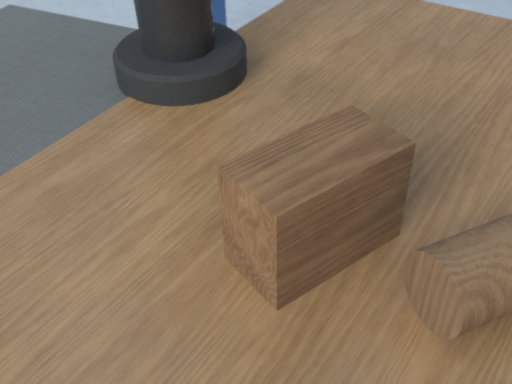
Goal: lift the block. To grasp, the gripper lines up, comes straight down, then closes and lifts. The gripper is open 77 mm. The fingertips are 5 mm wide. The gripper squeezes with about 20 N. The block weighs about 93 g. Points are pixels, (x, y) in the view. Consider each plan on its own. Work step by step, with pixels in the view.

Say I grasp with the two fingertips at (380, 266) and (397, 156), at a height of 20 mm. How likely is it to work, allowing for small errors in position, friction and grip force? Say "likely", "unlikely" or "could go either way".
Way in: clear.
The fingers overlap it by 33 mm from their tips.
They meet a corner or a slope.
That's too steep for friction to hold.
Answer: unlikely

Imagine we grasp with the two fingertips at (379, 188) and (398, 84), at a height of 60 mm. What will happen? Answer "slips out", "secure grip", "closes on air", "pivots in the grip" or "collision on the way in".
Way in: clear.
Between the pads: nothing. They close 7 mm short of it.
Answer: closes on air
